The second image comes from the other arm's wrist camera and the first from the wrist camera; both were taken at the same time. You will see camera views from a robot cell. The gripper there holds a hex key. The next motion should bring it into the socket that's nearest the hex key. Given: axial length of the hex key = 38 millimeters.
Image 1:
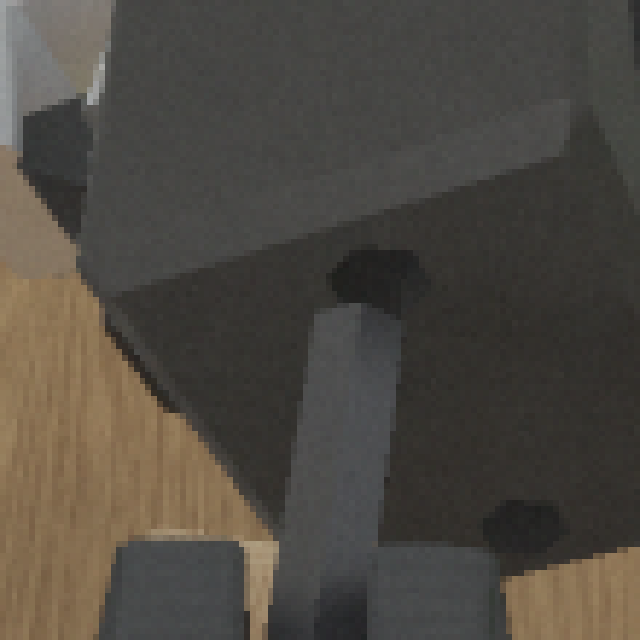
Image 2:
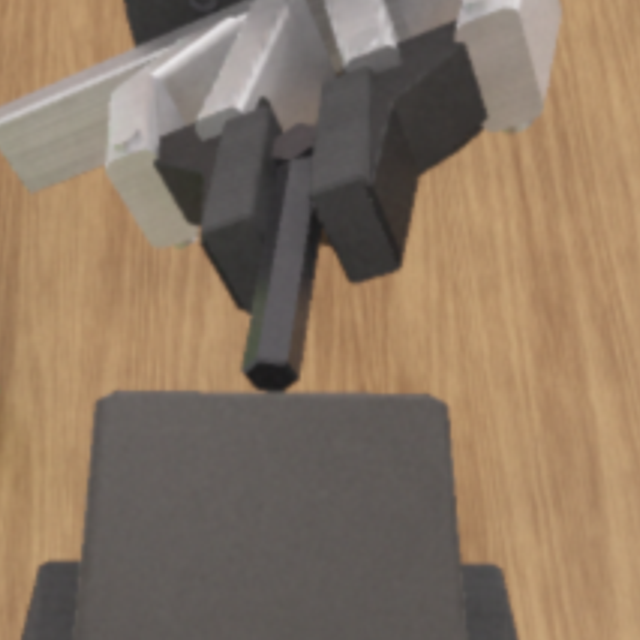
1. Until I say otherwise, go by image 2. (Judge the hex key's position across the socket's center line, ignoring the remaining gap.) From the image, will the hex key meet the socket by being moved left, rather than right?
Yes
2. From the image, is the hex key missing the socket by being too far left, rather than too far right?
No
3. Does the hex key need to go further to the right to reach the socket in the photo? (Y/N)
N
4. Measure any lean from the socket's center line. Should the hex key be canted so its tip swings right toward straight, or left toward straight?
Right
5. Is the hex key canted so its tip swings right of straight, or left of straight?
Left
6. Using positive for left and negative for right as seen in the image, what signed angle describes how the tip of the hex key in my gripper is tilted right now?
7.1°
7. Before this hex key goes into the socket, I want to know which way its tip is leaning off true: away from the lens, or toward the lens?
Toward the lens
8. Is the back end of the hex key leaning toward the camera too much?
No
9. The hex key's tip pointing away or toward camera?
toward
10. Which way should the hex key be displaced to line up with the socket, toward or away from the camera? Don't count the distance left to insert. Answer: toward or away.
away
